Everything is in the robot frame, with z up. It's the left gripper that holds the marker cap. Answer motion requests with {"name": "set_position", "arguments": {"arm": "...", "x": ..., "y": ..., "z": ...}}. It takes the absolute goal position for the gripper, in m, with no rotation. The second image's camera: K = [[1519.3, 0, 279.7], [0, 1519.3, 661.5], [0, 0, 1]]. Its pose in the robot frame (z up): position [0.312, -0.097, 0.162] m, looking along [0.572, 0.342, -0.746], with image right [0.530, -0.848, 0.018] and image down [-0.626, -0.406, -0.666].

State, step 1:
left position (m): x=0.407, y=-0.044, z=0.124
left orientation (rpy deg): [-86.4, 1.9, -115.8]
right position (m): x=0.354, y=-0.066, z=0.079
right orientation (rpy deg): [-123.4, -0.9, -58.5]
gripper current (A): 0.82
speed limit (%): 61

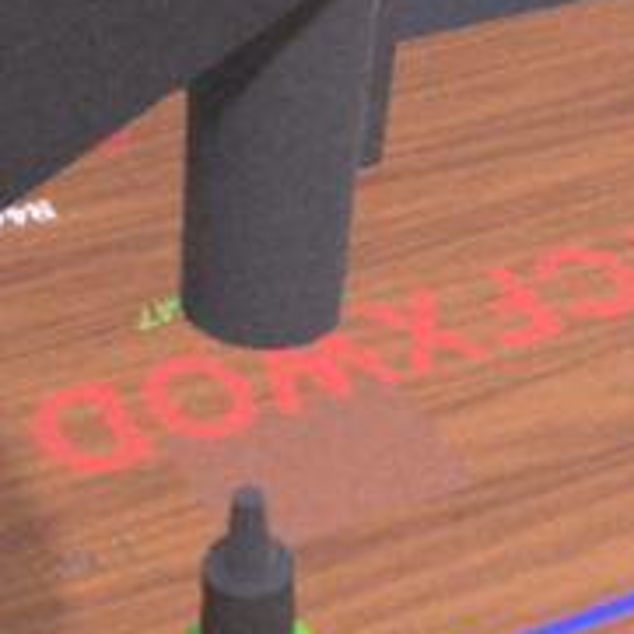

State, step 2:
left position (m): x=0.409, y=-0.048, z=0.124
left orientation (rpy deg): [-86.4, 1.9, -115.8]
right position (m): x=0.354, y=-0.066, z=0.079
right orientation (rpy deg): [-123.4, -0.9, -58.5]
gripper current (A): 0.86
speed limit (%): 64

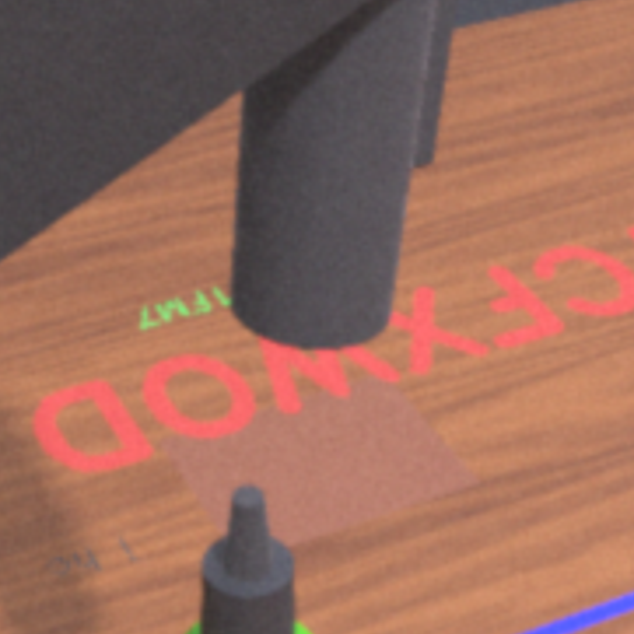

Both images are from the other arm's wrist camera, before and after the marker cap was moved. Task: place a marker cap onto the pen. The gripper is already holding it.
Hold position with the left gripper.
{"name": "set_position", "arguments": {"arm": "left", "x": 0.409, "y": -0.048, "z": 0.124}}
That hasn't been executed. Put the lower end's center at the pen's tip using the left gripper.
{"name": "set_position", "arguments": {"arm": "left", "x": 0.411, "y": -0.041, "z": 0.099}}
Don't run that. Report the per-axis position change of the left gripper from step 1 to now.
x=0.002, y=-0.004, z=0.000
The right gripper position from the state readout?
x=0.354, y=-0.066, z=0.079
